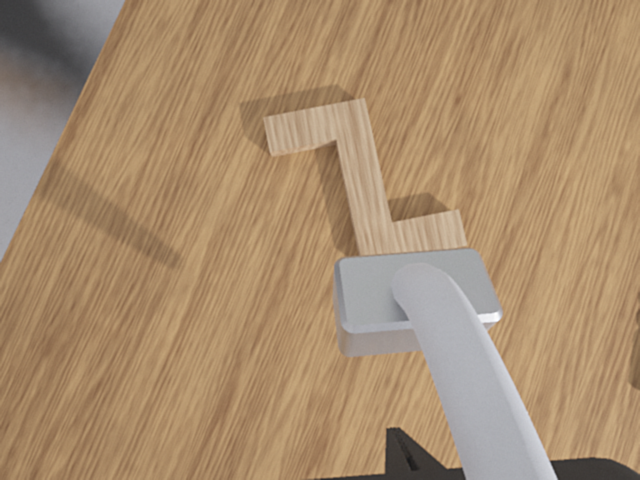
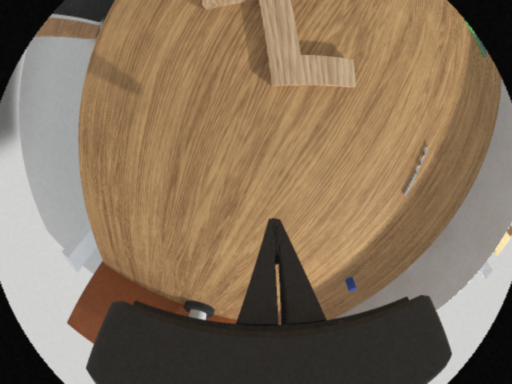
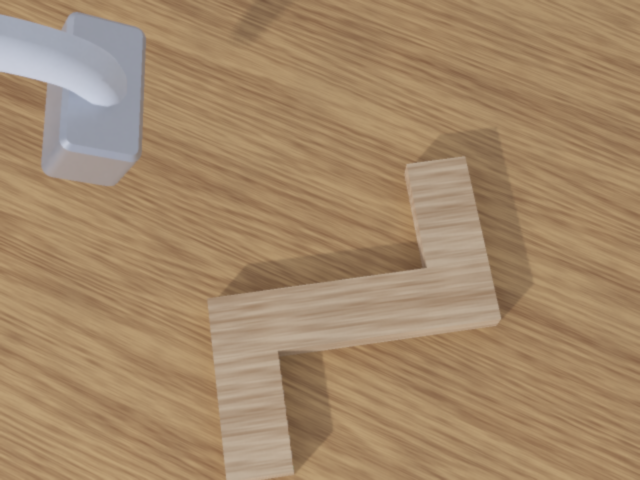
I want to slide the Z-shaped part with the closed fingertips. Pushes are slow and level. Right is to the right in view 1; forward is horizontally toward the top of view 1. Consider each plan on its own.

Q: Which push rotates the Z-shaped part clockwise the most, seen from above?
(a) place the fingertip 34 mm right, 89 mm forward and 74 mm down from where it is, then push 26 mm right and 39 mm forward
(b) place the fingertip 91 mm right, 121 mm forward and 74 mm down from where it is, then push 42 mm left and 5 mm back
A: (b)

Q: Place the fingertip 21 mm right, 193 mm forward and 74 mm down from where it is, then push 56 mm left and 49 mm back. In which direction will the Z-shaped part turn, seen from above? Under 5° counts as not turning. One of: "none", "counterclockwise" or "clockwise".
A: counterclockwise

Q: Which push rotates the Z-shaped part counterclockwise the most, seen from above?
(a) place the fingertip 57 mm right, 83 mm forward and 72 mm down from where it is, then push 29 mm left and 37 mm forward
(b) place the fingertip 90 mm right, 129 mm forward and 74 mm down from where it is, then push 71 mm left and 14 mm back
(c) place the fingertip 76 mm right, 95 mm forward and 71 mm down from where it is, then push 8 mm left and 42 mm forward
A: (c)

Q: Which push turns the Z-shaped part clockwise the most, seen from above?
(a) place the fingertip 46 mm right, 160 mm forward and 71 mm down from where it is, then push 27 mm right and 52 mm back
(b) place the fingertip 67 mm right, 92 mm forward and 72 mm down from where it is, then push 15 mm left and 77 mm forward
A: (a)

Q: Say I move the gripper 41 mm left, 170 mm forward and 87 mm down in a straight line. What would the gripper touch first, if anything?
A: The table

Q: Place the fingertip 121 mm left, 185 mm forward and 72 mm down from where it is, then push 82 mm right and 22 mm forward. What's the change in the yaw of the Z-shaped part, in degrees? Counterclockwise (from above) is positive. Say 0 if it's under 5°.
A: -18

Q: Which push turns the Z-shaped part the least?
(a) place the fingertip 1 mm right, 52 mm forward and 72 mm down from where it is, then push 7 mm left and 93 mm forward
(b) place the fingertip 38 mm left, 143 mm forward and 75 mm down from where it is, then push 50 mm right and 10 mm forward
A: (a)

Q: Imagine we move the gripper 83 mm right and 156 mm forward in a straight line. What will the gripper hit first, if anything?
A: Nothing

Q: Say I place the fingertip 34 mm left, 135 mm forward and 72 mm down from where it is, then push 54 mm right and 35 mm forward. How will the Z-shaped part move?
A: It slides, and turns counterclockwise by about 25° (seen from above).

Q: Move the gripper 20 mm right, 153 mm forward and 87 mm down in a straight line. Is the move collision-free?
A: No.
